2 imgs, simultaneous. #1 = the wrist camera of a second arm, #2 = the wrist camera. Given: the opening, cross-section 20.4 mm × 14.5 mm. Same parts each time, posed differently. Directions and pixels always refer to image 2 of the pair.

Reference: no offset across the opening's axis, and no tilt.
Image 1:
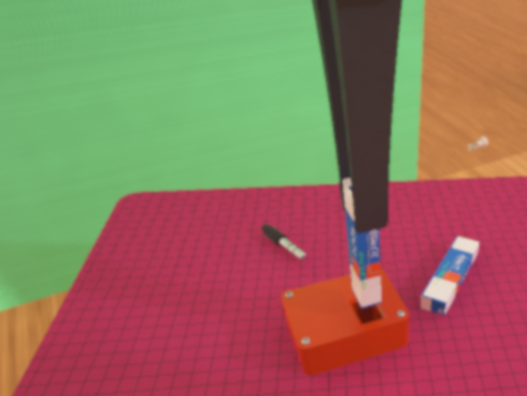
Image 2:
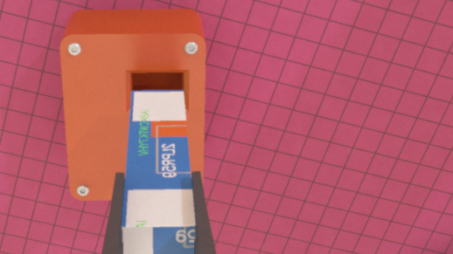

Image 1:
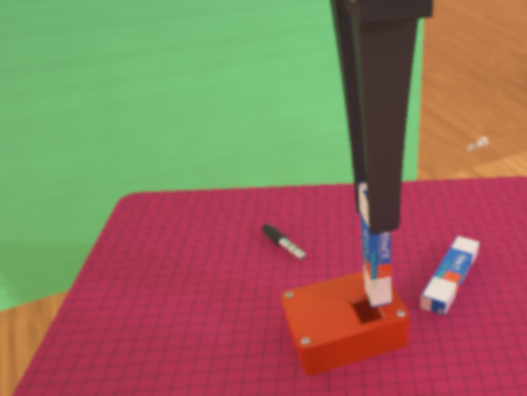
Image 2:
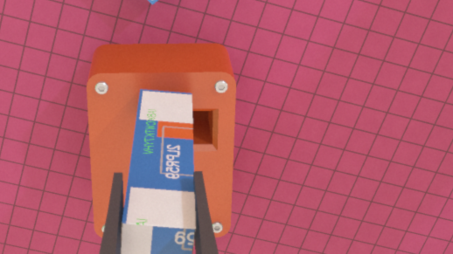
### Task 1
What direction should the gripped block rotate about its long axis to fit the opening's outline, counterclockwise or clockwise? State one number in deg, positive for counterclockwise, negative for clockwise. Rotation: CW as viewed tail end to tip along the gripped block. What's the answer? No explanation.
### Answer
5

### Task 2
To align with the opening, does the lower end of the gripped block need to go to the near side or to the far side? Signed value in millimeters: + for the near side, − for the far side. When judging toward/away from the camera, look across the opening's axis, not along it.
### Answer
-10.8

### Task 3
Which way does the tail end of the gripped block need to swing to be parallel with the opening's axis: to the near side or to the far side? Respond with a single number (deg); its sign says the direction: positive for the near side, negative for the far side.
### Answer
-1

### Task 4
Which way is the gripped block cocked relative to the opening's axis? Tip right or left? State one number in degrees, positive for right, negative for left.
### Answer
2
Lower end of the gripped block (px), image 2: (164, 106)

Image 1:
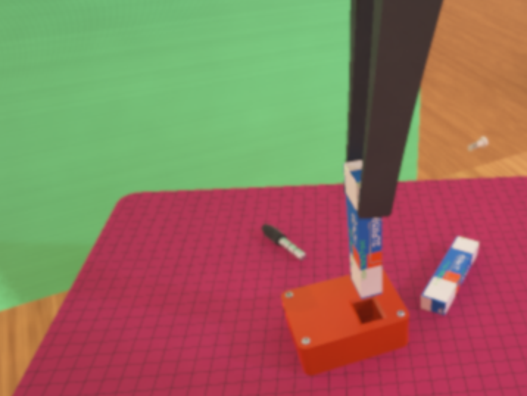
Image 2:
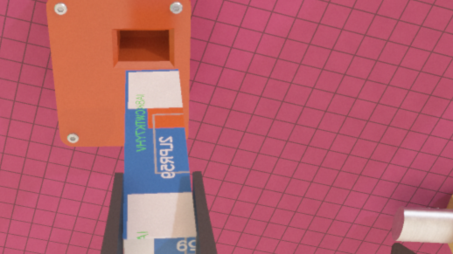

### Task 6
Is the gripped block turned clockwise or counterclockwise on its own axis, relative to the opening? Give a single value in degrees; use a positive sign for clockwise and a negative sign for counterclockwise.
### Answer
0

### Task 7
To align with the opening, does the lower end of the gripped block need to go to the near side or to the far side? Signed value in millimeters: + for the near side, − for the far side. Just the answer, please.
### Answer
0.6

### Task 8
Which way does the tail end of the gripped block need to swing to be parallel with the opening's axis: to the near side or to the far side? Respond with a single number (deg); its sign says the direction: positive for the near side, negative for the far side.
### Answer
0

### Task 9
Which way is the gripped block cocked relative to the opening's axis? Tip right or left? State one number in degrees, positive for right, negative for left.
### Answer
-2
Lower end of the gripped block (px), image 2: (152, 84)

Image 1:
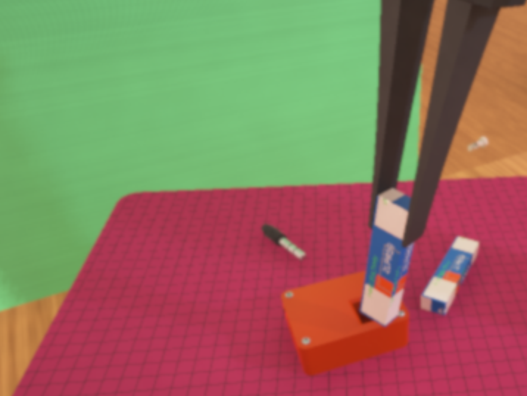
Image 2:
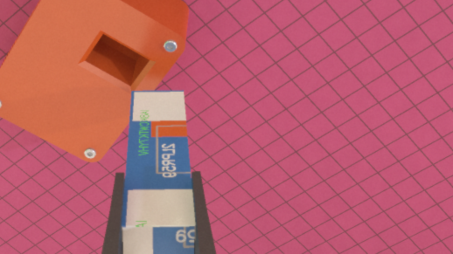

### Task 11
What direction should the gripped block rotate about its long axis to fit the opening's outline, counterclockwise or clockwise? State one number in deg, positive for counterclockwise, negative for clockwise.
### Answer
-32

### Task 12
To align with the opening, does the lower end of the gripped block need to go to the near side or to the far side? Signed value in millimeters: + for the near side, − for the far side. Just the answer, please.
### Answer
5.9

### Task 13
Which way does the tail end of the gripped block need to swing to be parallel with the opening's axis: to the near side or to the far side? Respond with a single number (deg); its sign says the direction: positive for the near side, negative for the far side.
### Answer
-9

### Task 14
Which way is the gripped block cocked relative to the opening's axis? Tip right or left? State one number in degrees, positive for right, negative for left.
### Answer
-4
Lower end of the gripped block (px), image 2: (157, 105)

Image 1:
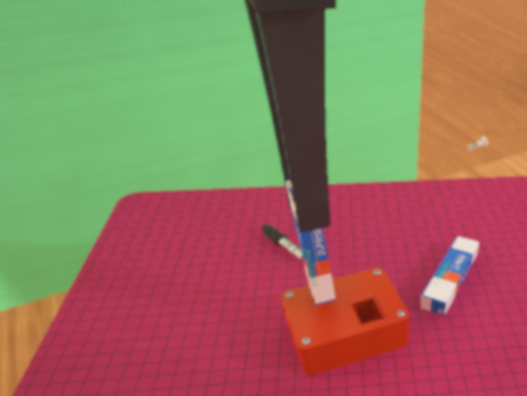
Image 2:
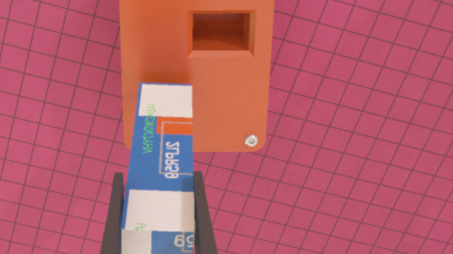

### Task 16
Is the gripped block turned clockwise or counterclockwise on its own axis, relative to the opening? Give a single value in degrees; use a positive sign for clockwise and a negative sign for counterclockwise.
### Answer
2

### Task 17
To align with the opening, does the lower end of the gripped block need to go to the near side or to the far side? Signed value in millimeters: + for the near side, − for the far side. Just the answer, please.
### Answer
21.7

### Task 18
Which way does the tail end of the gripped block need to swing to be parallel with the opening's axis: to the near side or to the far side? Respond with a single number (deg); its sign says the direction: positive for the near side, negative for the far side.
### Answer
2

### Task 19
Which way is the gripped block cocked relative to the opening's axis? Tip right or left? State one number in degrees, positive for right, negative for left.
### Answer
2
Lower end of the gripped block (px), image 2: (165, 98)
